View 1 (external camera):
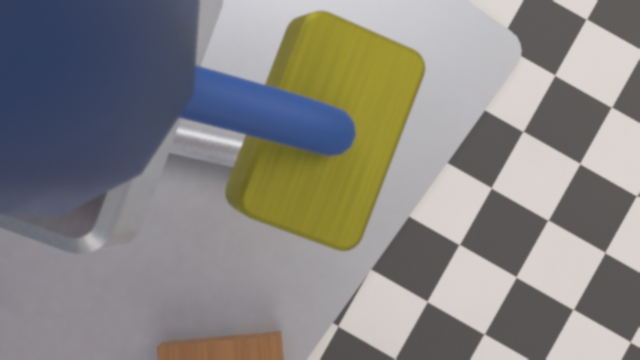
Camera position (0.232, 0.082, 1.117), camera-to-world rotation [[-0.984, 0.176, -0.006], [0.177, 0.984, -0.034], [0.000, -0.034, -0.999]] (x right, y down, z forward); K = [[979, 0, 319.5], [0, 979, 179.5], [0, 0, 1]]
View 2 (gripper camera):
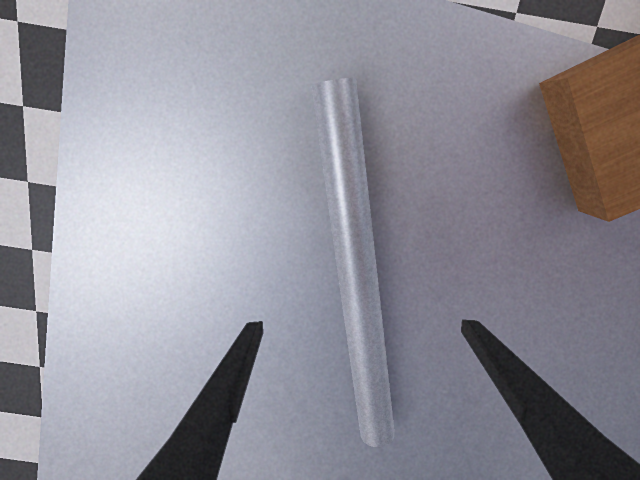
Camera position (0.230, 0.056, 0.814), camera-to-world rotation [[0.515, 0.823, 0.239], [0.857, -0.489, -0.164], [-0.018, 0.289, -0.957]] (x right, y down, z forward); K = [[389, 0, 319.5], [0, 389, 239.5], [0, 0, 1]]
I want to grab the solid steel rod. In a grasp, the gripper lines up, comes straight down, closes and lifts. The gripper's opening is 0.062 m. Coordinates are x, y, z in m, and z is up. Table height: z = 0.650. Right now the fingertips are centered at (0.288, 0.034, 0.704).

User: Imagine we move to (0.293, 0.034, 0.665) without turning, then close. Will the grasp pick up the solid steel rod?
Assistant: No.

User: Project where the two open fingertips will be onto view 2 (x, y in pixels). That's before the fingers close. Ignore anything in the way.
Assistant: (283, 287) and (433, 286)

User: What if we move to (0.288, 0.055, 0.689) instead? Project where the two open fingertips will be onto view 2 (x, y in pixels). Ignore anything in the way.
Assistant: (319, 277) and (502, 275)

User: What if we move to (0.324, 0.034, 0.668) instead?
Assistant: (323, 349) and (469, 348)
